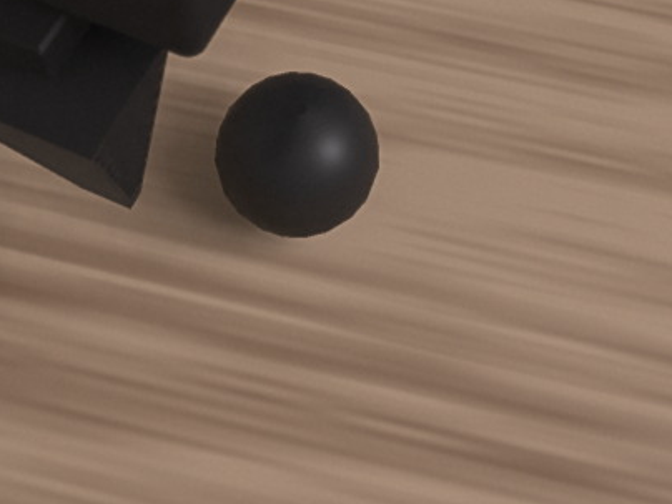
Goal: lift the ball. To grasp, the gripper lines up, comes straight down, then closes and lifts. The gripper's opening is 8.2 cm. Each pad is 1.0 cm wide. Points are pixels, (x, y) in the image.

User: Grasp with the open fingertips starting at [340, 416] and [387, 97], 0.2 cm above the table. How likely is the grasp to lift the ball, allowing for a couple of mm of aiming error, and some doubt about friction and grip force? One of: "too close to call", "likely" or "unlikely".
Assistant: too close to call
